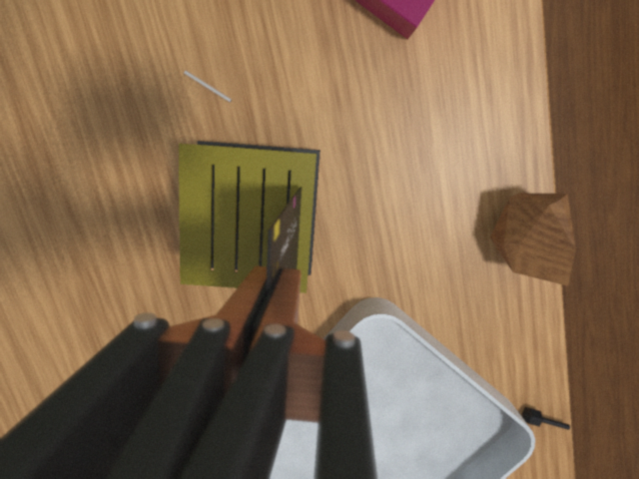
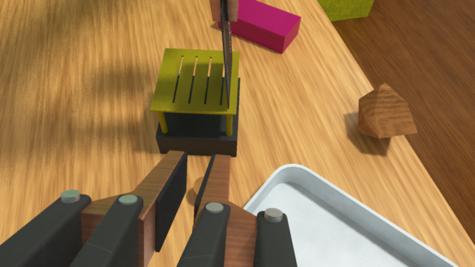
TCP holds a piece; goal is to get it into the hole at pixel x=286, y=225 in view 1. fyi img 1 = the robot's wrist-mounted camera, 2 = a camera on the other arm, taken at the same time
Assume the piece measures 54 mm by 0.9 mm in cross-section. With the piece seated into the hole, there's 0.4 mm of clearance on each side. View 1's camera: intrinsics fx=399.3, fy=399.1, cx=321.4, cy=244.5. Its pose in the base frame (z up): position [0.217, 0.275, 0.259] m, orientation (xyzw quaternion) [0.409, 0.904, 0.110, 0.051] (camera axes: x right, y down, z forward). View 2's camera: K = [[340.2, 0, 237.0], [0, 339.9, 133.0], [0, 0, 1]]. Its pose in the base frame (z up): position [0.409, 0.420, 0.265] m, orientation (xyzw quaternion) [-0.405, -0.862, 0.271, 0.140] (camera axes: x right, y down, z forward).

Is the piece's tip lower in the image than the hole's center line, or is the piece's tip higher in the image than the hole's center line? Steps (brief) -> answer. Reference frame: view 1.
Leading end at x=297, y=240, hole at x=286, y=225
Gap along the axis ≈ 3.8 mm
Pushed straight in, it lands at x=298, y=238
Its miss has a component of 13.4 px toward the bottom of the picture
Scale that way ≈ 1.93 px/mm
Offset = 13.4 / 1.93 = 6.9 mm
Final answer: lower

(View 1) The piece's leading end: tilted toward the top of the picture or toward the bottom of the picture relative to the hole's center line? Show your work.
Leading end at x=297, y=240
30 mm back along its center line: x=290, y=259
If it were straight, that would be at x=293, y=256
The difference has a component of 2.8 px toward the bottom of the picture
At about 2.25 px/mm, that's 2.8 / 2.25 = 1.2 mm
Its rear end leans asin(1.2 / 30) = 2° that way, so its leading end points toward the top of the picture
Final answer: up

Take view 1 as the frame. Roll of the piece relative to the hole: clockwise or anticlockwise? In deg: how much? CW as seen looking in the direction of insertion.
0°

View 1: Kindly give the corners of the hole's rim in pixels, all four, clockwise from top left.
x=287, y=171, x=291, y=171, x=285, y=275, x=282, y=275

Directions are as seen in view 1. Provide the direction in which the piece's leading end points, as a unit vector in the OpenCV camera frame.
[0.05, -0.28, 0.96]

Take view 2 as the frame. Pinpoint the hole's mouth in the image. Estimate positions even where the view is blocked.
x=223, y=79

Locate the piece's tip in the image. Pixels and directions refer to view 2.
x=230, y=82

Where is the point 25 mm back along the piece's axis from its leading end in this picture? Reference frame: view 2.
x=228, y=60

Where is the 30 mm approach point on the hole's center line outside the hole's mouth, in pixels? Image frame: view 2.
x=222, y=51

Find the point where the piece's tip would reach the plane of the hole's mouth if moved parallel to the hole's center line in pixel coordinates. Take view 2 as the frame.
x=230, y=85
